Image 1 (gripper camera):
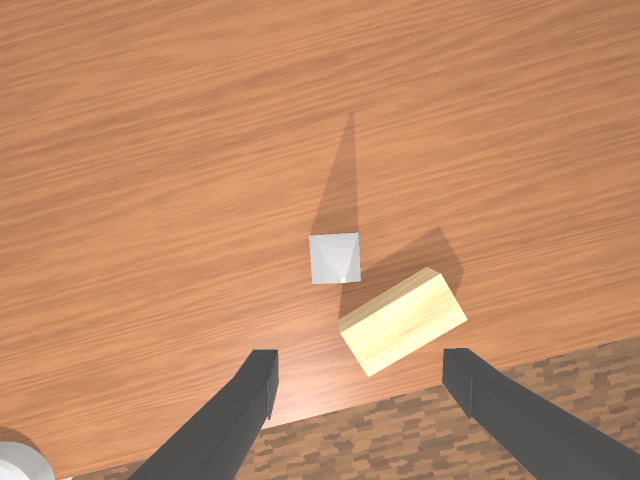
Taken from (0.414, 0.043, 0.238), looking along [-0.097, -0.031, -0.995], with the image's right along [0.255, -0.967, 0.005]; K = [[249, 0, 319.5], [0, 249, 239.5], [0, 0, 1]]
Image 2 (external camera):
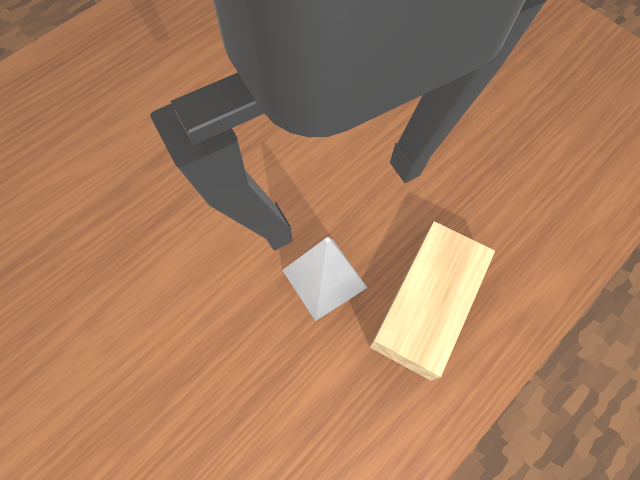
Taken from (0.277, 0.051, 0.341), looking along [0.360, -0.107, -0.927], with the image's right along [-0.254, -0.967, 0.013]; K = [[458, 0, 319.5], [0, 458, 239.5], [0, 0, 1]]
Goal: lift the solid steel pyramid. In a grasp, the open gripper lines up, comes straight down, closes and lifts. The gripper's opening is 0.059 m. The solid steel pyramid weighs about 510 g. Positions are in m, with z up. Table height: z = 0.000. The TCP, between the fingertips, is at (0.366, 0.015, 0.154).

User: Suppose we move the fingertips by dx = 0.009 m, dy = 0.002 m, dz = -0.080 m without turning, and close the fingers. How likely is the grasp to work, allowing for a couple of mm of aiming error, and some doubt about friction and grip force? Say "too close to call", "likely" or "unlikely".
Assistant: likely

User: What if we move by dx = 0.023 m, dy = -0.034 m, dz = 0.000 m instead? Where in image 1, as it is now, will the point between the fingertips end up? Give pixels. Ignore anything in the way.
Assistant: (469, 330)

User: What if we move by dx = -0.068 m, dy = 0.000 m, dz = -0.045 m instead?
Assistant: (314, 427)

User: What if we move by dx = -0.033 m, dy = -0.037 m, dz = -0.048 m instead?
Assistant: (392, 383)

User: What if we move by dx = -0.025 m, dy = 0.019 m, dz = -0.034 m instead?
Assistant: (300, 362)

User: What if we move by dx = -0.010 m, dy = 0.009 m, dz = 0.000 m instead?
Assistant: (329, 384)

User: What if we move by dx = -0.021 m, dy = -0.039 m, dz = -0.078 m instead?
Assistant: (388, 338)
